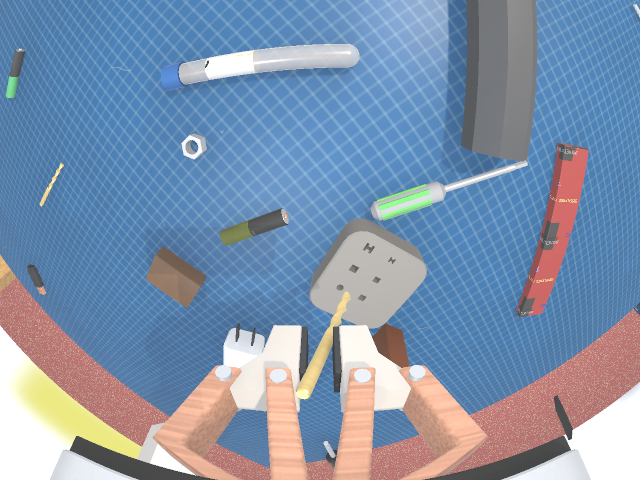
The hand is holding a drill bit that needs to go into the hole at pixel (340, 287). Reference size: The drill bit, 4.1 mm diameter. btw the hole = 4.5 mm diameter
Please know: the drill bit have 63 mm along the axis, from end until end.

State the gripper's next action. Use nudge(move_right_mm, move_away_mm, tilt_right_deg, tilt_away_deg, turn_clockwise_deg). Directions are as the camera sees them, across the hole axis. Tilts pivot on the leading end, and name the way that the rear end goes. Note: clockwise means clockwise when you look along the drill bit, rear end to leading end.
nudge(-4.1, 26.9, 11, 13, 0)
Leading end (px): [347, 295]
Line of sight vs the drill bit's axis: 27.3 deg
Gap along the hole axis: 40.9 mm
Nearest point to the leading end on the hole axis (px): [339, 336]
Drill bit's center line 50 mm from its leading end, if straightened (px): [348, 392]
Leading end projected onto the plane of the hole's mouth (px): [346, 249]
